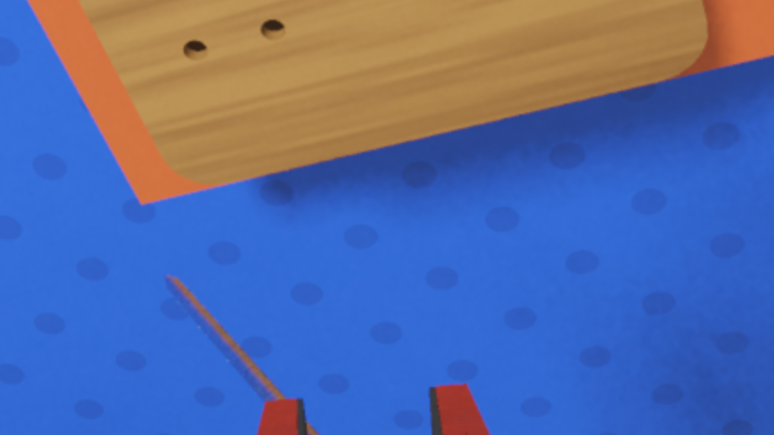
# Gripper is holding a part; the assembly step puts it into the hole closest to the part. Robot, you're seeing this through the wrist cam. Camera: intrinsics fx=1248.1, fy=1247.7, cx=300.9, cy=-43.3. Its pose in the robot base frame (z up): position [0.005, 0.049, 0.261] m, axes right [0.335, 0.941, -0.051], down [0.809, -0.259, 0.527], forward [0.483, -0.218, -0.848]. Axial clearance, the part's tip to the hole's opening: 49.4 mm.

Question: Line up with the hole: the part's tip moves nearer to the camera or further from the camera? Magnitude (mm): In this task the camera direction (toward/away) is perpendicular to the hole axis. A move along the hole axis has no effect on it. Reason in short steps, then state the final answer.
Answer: Tip at (165, 276), hole at (195, 50)
Gap along the axis ≈ 49.4 mm
Pushed straight in, it lands at (206, 65)
Its miss has a component of 12.7 px further from the camera
Scale that way ≈ 4.6 px/mm
Offset = 12.7 / 4.6 = 2.8 mm
Final answer: Nearer, 2.8 mm

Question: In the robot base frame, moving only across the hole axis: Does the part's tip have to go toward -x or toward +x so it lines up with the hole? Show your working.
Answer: Move to the right ≈ -2.4 mm, along [0.52, 0.86, 0.00]
Move further from the camera ≈ -2.8 mm, along [0.86, -0.52, 0.00]
x: -2.4 × 0.52 + -2.8 × 0.86 = -3.7 mm
Final answer: -x

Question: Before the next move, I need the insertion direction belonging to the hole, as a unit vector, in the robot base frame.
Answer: [0.00, 0.00, -1.00]

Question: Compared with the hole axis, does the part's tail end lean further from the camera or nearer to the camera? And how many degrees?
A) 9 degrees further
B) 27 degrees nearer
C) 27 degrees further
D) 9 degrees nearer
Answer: B

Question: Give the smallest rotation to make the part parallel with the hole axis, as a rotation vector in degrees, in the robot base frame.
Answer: [34, 9, 0]

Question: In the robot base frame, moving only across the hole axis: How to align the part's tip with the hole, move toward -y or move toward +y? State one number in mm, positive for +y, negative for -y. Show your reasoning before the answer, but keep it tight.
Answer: Move to the right ≈ -2.4 mm, along [0.52, 0.86, 0.00]
Move further from the camera ≈ -2.8 mm, along [0.86, -0.52, 0.00]
y: -2.4 × 0.86 + -2.8 × -0.52 = -0.6 mm
Final answer: -0.6

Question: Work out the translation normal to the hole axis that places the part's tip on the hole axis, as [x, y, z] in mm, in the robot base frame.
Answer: [-3.6, -0.6, 0.0]

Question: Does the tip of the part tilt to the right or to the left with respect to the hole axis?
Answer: Left

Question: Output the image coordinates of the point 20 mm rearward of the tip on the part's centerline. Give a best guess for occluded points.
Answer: (219, 337)

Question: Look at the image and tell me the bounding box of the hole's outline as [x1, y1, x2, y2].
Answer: [183, 40, 207, 60]

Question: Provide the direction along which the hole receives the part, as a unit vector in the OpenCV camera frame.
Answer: [0.05, -0.53, 0.85]

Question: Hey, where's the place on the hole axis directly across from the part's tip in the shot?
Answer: (151, 259)

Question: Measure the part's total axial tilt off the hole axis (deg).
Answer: 36 degrees
